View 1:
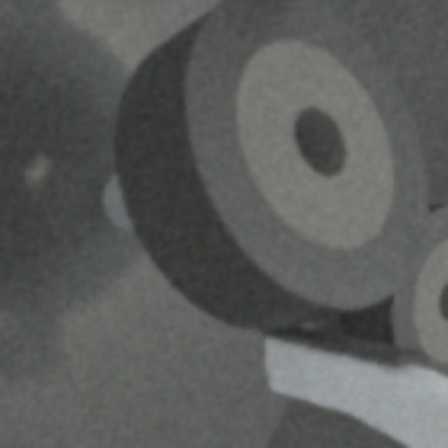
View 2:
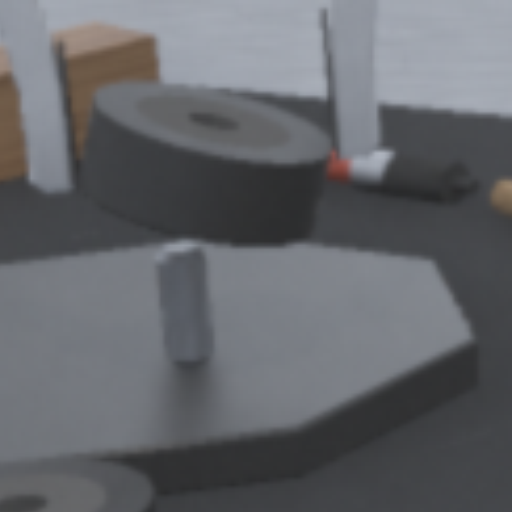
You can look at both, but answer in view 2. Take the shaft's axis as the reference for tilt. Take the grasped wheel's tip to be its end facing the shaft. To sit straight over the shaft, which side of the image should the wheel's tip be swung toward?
Right
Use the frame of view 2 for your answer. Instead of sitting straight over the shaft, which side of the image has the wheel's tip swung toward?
Left
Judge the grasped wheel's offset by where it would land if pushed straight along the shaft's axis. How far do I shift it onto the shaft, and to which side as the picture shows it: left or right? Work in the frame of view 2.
3.8 mm to the left
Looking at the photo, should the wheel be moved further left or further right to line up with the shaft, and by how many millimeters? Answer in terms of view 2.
Further left, 3.8 mm
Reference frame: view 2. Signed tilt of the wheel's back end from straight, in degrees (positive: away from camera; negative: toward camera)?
-2°
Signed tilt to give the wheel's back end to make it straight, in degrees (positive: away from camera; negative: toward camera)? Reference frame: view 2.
+2°
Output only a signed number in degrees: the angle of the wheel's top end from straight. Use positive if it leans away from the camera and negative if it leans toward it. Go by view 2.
-2
